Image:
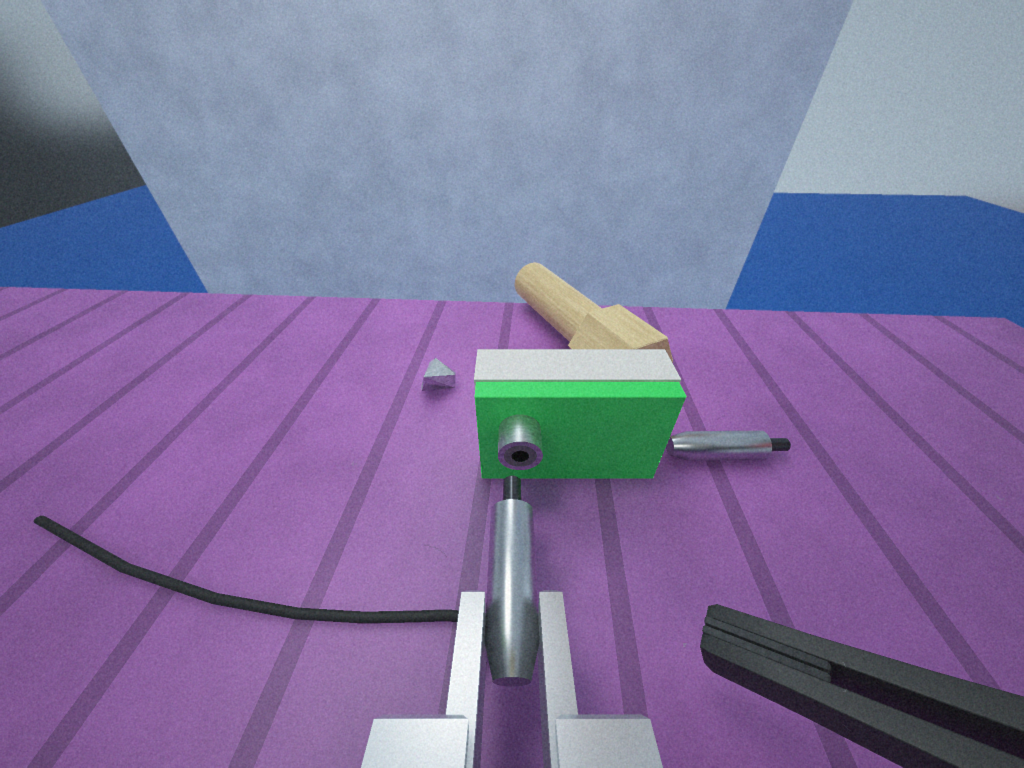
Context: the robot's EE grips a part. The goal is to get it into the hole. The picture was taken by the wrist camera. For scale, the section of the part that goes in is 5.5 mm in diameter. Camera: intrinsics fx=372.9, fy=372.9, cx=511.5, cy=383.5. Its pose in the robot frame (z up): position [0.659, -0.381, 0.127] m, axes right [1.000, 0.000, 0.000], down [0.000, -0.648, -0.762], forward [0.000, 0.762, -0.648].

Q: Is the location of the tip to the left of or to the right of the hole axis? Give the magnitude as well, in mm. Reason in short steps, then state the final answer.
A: Tip at (511,479), hole at (520,456)
Gap along the axis ≈ 9.2 mm
Pushed straight in, it lands at (511,455)
Its miss has a component of 8.3 px to the left
Scale that way ≈ 3.05 px/mm
Offset = 8.3 / 3.05 = 2.7 mm
Answer: left, 2.7 mm

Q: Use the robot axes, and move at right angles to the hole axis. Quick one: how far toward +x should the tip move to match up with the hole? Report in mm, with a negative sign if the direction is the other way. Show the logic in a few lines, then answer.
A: Move to the right ≈ 2.7 mm, along [1.00, 0.00, 0.01]
Move further from the camera ≈ 0.4 mm, along [0.01, 0.00, -1.00]
x: 2.7 × 1.0 + 0.4 × 0.01 = 2.7 mm
Answer: 2.7

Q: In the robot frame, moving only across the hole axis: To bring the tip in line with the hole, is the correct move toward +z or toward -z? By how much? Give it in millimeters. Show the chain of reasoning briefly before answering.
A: Move to the right ≈ 2.7 mm, along [1.00, 0.00, 0.01]
Move further from the camera ≈ 0.4 mm, along [0.01, 0.00, -1.00]
z: 2.7 × 0.01 + 0.4 × -1.0 = -0.4 mm
Answer: -z, 0.4 mm

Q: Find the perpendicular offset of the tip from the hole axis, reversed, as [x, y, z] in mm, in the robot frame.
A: [2.7, 0.0, -0.4]

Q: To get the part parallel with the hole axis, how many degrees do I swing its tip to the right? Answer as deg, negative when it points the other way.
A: 0

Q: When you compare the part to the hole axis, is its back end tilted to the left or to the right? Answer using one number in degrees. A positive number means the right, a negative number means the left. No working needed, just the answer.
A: 0

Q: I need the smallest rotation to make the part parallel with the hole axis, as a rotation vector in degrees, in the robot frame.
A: [0, 0, 0]

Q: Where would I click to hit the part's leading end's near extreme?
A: (511,475)

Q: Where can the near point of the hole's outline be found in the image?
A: (520,450)

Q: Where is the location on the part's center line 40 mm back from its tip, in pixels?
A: (511,626)

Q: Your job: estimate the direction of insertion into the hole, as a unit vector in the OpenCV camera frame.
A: [0.00, -0.65, 0.76]

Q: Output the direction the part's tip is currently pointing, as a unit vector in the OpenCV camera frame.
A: [0.00, -0.64, 0.76]

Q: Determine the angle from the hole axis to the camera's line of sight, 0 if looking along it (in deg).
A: 51°

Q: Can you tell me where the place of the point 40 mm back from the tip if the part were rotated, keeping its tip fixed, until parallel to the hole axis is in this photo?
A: (512,627)

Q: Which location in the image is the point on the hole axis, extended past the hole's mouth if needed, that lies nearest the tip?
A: (520,479)
